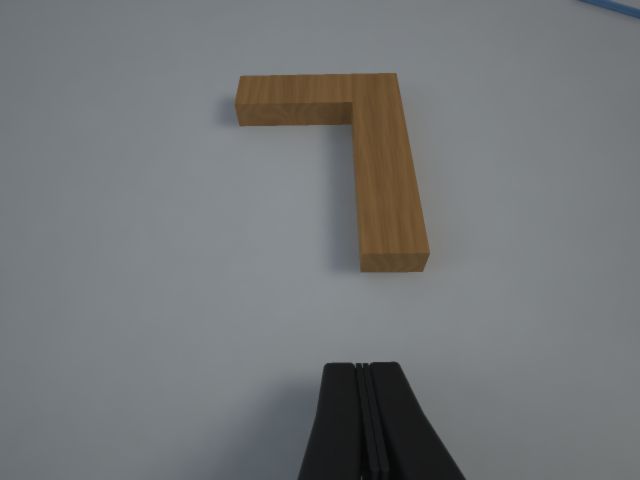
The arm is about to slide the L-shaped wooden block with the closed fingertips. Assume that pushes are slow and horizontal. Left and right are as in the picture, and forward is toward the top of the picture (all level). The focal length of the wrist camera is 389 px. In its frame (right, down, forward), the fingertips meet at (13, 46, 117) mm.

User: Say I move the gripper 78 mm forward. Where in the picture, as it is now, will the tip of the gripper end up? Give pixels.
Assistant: (351, 196)

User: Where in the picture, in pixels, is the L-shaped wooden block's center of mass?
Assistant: (349, 136)

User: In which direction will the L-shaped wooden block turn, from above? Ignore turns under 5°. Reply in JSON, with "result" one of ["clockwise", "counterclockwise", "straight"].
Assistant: {"result": "straight"}

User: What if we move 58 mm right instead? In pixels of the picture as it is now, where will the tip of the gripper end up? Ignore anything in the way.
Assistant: (555, 390)

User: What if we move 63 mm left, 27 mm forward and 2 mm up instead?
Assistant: (172, 307)

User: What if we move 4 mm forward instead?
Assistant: (361, 379)

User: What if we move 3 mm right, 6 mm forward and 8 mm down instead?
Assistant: (367, 378)

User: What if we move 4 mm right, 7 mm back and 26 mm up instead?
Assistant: (385, 394)

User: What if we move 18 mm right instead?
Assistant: (421, 391)
